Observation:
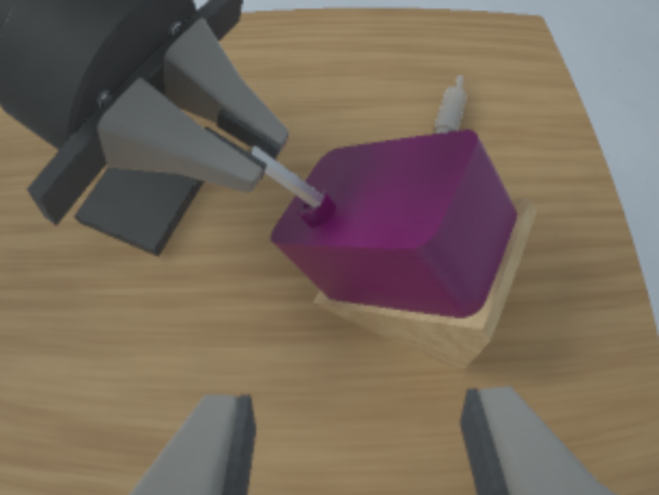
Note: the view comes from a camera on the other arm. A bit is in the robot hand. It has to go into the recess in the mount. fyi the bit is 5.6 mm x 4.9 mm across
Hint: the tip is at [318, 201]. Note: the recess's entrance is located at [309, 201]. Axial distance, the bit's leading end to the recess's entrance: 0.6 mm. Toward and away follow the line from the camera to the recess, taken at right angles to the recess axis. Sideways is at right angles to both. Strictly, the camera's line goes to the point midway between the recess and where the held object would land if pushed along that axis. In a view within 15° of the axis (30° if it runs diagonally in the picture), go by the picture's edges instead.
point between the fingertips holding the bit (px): [270, 162]
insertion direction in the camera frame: [0.56, 0.63, 0.54]
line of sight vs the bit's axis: 61°
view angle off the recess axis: 62°
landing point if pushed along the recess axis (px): [319, 202]
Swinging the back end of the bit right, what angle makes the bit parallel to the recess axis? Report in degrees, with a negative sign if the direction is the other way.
12
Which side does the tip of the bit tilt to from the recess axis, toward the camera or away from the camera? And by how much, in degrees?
away, 1°
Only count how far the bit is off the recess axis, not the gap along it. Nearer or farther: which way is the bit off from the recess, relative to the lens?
Nearer
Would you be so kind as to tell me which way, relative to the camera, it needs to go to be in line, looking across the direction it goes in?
Away from the camera
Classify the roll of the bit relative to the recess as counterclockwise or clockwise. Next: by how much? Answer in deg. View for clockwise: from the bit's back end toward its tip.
Unclear from this view: probably between 9° clockwise and 51° counterclockwise. I'd look again from closer, or from another side.
